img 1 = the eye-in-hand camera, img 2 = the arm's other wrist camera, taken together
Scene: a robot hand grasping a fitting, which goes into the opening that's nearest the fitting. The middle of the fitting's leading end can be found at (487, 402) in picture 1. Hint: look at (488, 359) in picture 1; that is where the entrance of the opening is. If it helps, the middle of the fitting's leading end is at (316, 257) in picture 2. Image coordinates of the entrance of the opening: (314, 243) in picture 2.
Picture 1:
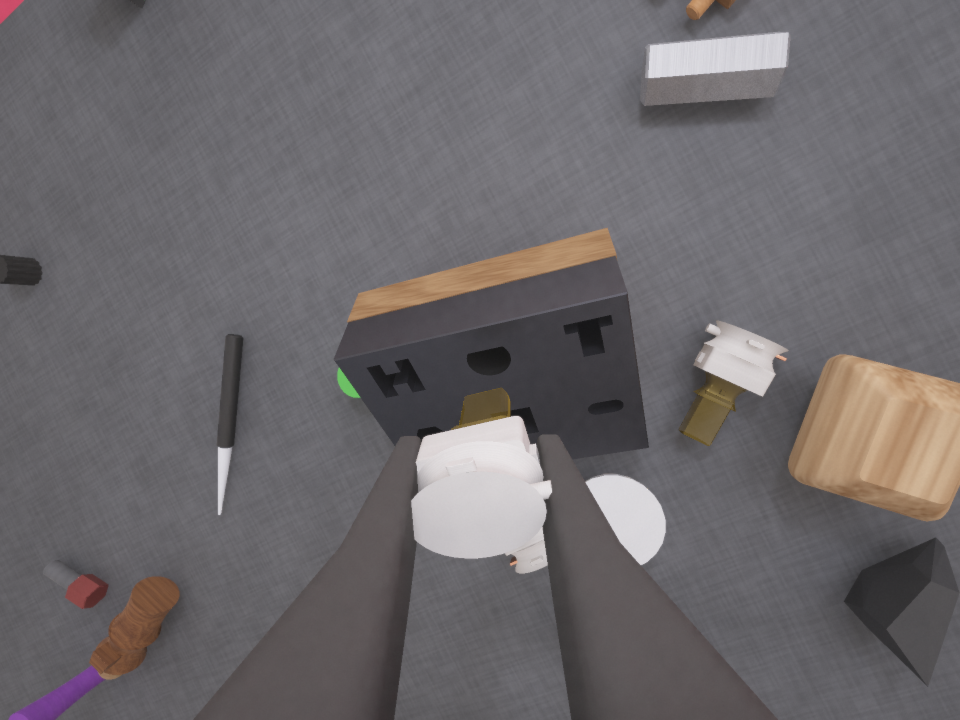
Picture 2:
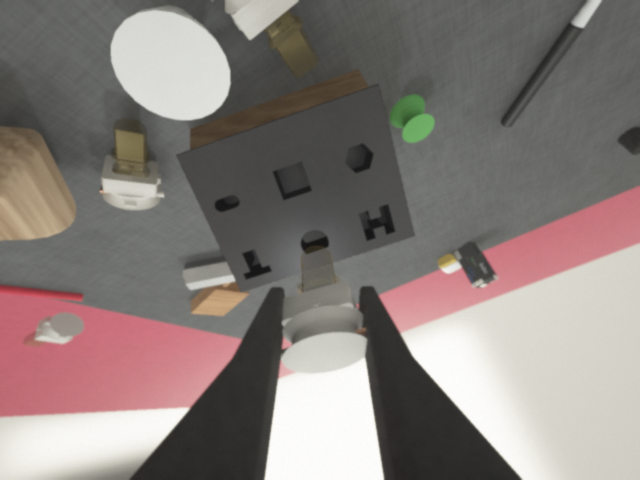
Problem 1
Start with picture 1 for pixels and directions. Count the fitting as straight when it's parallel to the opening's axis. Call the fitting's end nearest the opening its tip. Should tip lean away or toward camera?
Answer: toward

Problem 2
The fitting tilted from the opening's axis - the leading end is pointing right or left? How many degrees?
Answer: 2° right

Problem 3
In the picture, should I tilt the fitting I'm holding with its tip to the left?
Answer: Yes
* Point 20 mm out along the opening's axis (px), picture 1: (487, 402)
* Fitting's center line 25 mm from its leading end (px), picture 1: (482, 447)
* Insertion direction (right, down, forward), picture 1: [0.04, -0.67, 0.74]
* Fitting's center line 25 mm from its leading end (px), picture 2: (320, 296)
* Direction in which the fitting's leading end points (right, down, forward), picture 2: [-0.08, -0.60, 0.79]
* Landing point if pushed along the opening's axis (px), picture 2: (314, 243)
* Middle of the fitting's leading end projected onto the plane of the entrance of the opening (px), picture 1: (488, 360)
